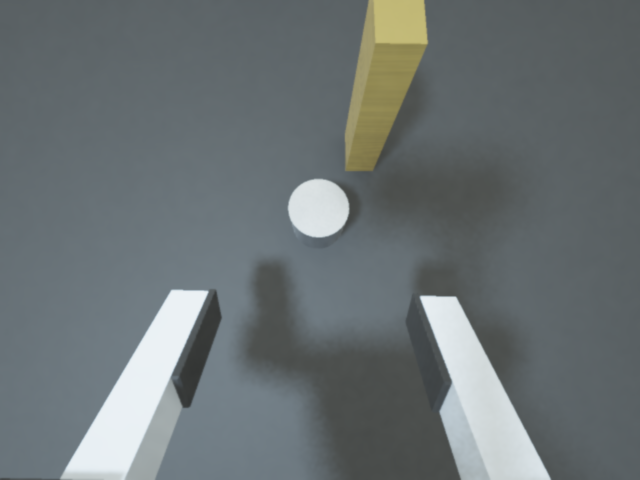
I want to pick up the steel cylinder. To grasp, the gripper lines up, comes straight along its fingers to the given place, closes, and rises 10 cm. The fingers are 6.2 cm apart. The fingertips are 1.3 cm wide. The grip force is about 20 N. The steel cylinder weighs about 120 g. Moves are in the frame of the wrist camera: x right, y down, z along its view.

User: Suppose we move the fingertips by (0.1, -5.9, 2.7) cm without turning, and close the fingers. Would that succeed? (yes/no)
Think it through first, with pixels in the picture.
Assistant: Open fingertips: (243, 147) and (392, 152)
Their height above the table: 4.0 cm
Way in: clear.
Between the pads: nothing. They close 1.1 cm to the side of it.
Answer: no
